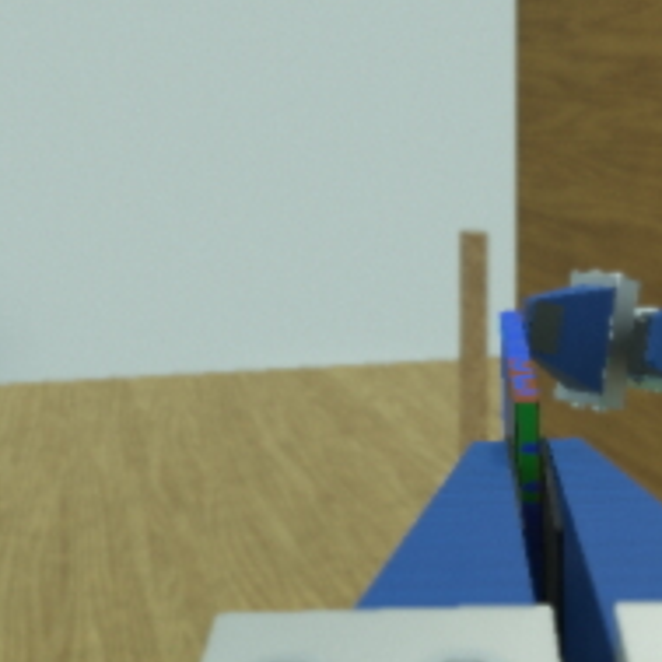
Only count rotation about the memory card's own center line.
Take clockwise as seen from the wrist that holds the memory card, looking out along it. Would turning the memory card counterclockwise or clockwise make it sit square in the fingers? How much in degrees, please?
1.0° clockwise
